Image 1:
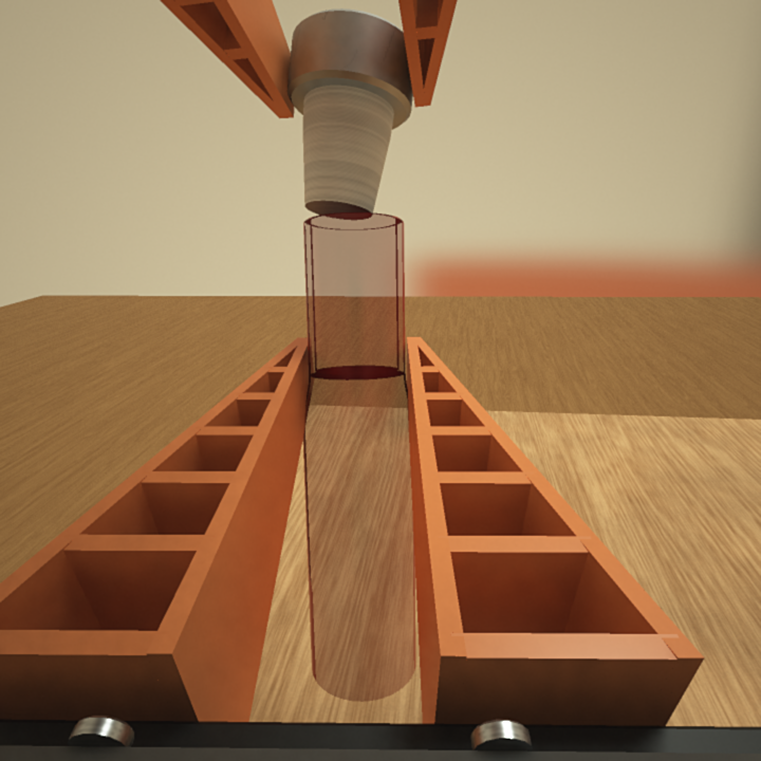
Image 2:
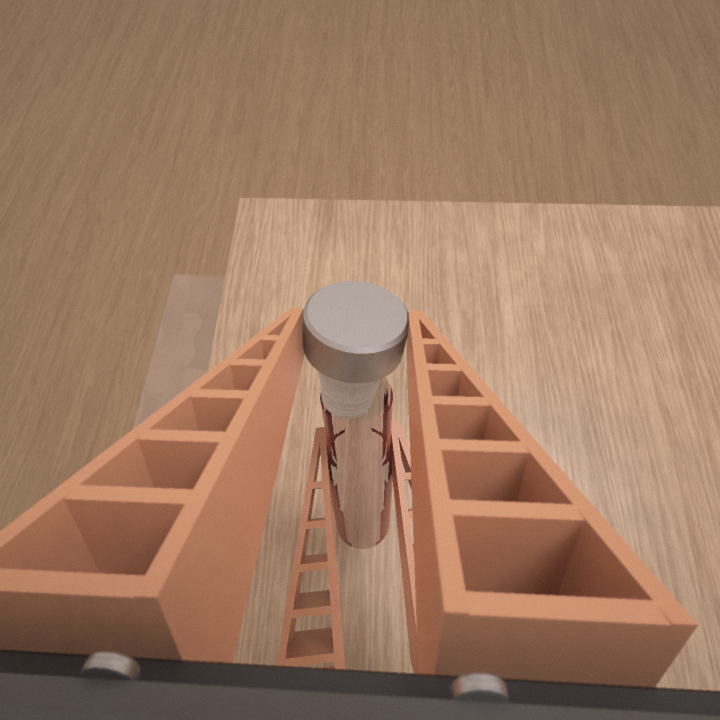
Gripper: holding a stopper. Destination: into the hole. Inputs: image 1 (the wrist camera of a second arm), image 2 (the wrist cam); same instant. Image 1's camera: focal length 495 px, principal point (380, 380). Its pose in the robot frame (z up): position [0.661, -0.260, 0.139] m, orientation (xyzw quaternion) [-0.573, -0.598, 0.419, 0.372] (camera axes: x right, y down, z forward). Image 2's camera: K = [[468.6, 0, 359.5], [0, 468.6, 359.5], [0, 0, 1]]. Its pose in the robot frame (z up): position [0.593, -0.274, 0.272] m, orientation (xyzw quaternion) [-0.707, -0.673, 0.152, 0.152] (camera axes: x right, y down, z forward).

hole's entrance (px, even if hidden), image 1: (353, 222)
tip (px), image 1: (338, 210)
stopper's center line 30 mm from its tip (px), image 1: (352, 75)
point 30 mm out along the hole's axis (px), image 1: (350, 85)
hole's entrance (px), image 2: (356, 394)
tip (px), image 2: (346, 397)
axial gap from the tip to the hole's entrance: 2.1 mm
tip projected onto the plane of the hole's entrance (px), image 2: (347, 401)
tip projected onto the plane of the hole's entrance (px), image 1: (339, 220)

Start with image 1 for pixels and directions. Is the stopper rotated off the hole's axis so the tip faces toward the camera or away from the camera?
toward

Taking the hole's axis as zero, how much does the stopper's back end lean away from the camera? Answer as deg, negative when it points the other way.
3

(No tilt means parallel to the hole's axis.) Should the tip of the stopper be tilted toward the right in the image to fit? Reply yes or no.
yes

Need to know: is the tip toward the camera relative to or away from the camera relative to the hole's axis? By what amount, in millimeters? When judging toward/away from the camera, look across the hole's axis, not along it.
toward, 2.1 mm

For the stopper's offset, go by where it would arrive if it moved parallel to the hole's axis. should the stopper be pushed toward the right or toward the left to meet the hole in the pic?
toward the right
